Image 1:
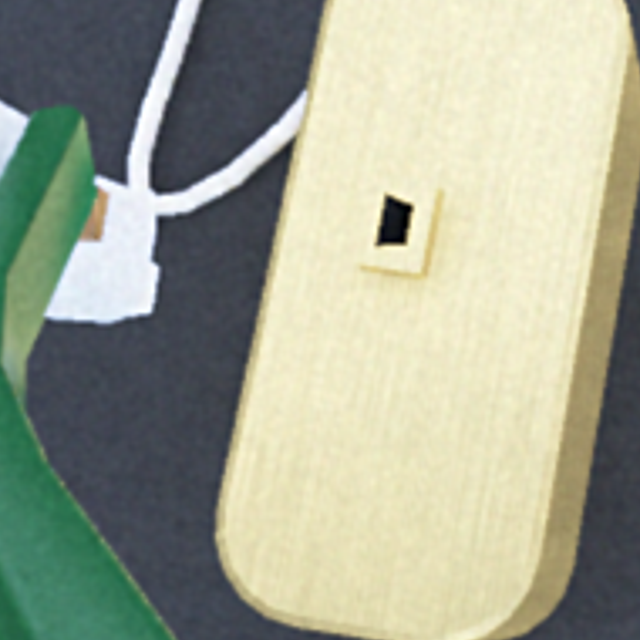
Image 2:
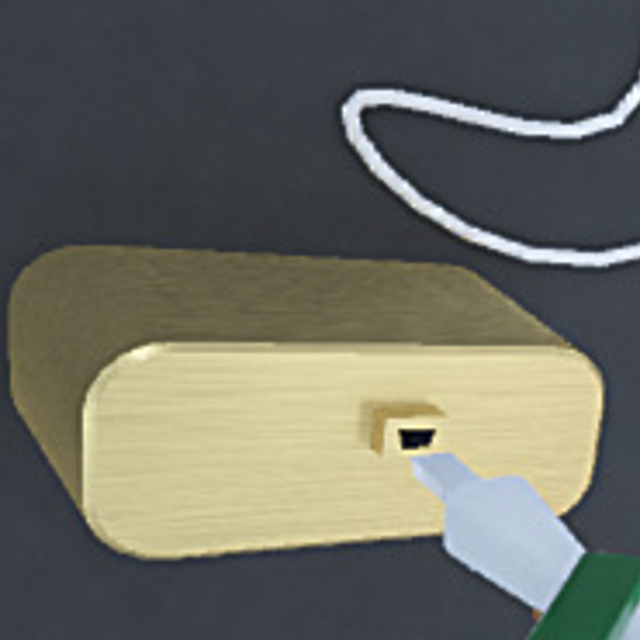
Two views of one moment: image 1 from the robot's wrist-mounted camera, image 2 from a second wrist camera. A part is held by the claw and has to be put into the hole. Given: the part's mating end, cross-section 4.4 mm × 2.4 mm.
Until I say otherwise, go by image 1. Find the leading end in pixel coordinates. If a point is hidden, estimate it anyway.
(139, 289)
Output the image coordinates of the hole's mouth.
(395, 222)
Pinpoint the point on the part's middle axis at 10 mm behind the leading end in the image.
(102, 264)
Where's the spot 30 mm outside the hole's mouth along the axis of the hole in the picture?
(335, 157)
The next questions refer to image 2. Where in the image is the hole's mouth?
(416, 439)
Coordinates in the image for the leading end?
(429, 463)
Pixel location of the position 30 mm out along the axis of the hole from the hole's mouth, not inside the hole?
(514, 533)
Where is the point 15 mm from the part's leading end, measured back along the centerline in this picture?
(492, 519)
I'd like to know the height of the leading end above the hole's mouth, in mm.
33
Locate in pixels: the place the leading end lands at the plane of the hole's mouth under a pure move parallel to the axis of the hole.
(321, 357)
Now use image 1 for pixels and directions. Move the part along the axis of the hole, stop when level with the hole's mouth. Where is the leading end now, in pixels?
(238, 341)
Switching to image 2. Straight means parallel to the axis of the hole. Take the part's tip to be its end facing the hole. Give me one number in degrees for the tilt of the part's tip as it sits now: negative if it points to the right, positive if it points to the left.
+2°
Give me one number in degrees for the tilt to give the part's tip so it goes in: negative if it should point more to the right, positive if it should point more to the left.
-2°
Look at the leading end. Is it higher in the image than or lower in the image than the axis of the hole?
higher
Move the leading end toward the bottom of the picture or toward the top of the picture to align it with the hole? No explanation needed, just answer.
down
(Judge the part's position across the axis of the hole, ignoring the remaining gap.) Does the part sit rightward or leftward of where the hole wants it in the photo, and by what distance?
Leftward, 7 mm
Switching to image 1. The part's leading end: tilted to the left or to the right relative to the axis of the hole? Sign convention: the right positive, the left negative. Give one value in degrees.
0
